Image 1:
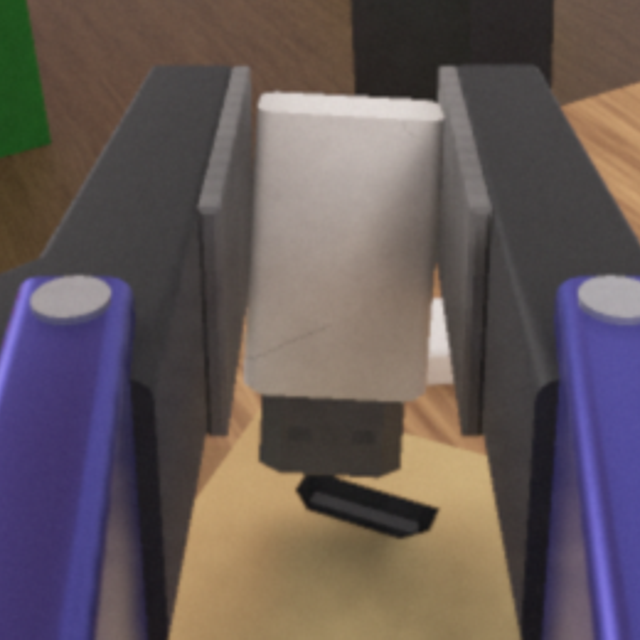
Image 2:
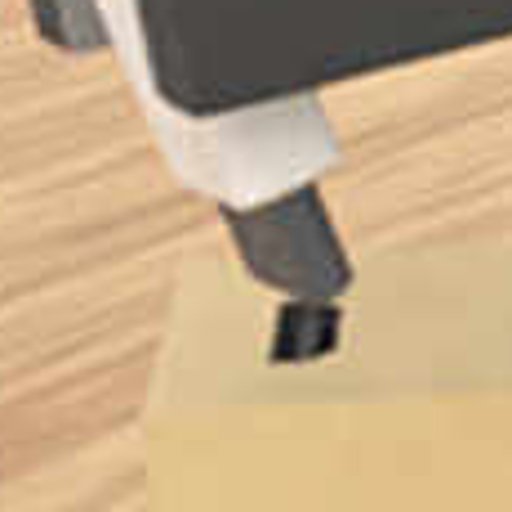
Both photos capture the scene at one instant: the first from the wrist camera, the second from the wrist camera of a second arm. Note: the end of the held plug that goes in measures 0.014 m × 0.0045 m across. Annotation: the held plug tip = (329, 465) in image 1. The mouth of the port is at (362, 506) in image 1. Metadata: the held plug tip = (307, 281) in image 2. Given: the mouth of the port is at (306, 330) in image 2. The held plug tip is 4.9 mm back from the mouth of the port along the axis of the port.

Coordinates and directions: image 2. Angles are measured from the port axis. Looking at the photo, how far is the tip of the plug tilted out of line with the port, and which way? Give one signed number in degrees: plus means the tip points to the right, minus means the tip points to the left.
17°
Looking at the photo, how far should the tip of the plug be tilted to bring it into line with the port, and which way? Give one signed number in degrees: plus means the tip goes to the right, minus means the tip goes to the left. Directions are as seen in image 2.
-17°
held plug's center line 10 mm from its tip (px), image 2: (254, 160)
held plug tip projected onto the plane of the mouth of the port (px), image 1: (331, 502)
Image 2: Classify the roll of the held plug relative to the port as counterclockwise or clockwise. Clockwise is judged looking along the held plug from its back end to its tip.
counterclockwise
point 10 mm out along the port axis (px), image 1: (358, 428)
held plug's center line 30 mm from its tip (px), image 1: (347, 170)
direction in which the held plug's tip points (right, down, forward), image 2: [0.31, 0.86, 0.41]
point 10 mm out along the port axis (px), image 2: (294, 203)
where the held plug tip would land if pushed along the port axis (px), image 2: (313, 343)
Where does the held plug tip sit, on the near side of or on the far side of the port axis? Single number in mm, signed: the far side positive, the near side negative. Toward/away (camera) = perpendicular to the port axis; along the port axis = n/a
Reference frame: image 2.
-3.1
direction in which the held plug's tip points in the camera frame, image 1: [-0.06, 0.98, 0.16]
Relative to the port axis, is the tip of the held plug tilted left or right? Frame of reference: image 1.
left
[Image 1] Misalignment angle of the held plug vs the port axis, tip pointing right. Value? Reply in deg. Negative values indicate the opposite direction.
-7
